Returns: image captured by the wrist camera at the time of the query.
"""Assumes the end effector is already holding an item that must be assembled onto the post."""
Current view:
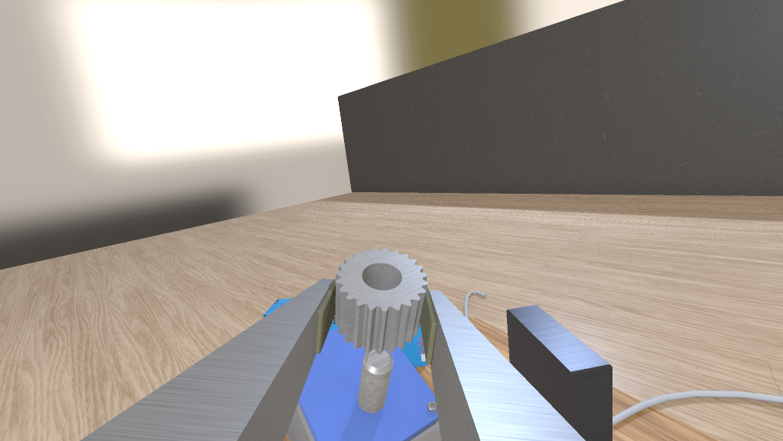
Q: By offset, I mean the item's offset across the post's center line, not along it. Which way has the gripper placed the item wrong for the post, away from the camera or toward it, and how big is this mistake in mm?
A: Away from the camera, 2 mm.
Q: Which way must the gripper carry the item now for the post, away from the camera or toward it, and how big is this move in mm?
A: Toward the camera, 2 mm.
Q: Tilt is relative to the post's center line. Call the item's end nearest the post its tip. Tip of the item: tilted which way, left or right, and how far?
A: 2° to the right
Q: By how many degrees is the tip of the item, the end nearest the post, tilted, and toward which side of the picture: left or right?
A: 2° to the right
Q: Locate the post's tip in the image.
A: [378, 358]
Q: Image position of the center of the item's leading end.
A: [377, 317]
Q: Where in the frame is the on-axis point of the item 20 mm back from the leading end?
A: [381, 281]
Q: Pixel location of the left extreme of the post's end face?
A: [367, 356]
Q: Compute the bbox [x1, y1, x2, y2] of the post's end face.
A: [367, 348, 389, 368]
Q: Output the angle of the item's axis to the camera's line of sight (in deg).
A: 42 deg
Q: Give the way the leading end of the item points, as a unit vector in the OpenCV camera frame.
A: [-0.09, 0.83, 0.55]
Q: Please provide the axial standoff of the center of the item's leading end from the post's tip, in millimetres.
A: 23 mm
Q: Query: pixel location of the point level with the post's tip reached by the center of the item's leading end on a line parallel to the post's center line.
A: [372, 353]
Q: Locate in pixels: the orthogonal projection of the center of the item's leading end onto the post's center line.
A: [384, 323]
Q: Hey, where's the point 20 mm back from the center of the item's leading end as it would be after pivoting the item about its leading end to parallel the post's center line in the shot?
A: [383, 281]
